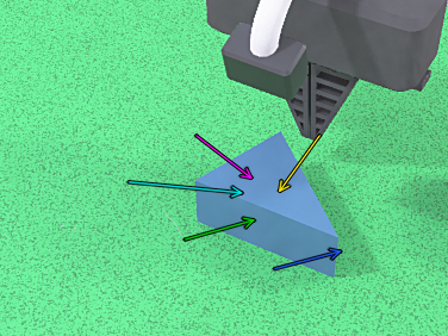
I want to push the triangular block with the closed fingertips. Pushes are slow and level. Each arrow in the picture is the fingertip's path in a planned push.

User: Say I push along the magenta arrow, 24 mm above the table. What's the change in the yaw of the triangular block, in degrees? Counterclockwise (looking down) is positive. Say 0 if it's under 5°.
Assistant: 0
